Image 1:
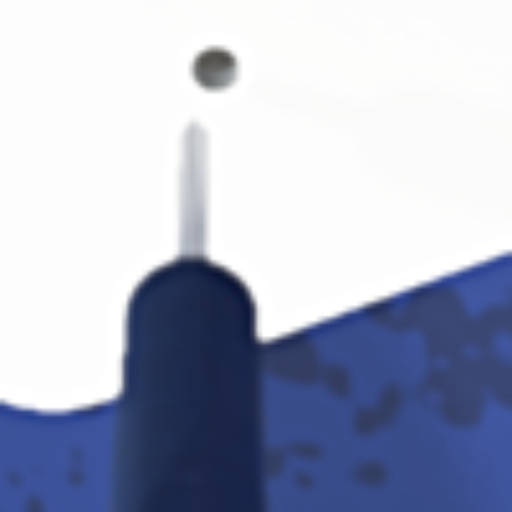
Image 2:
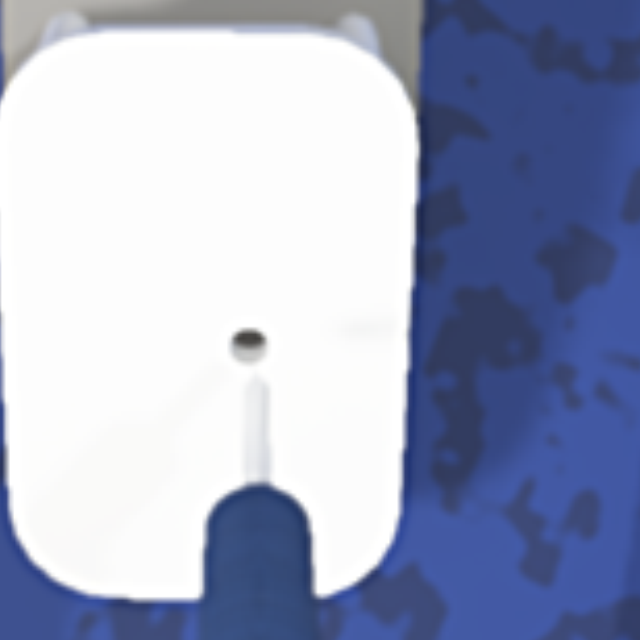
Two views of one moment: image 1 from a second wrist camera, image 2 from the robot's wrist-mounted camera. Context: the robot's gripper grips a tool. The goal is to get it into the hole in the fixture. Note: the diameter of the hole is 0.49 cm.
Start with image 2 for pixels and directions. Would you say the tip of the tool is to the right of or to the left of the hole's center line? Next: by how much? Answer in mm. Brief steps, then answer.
Tip at (256, 372), hole at (249, 346)
Gap along the axis ≈ 10.4 mm
Pushed straight in, it lands at (256, 333)
Its miss has a component of 7.3 px to the right
Scale that way ≈ 9.4 px/mm
Offset = 7.3 / 9.4 = 0.8 mm
=> 0.8 mm right
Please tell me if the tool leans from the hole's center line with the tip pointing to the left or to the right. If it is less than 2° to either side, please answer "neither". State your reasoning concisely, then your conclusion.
Tip at (256, 372)
30 mm back along its center line: (257, 506)
If it were straight, that would be at (255, 507)
The difference has a component of 2.1 px to the right
At about 11.32 px/mm, that's 2.1 / 11.32 = 0.2 mm
Its tail end leans asin(0.2 / 30) = 0° that way
=> neither
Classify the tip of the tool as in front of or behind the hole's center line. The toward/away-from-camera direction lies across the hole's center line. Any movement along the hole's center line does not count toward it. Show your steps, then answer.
Image 2: tip at (256, 372), hole at (249, 346)
Image 1: tip at (195, 116), hole at (215, 69)
Let g be the gap along the axis, d the offset away from image 2's camera, and s the offset to the right in image 2
s ≈ 0.8 mm
In image 2 it looks 2.6 mm out along the axis: 0.39 g + 0.92 d = 2.6
In image 1 it looks 3.9 mm out along the axis: 0.39 g - 0.35 d - 0.85 s = 3.9
Solving: g = 10.3 mm, d = -1.6 mm
=> in front
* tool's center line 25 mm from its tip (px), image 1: (192, 252)
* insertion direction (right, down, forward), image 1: [0.00, -0.55, 0.84]
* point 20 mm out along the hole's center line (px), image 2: (248, 425)
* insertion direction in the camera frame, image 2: [0.00, -0.54, 0.84]
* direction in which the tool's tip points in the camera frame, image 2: [-0.01, -0.54, 0.84]
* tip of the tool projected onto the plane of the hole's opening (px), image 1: (195, 68)
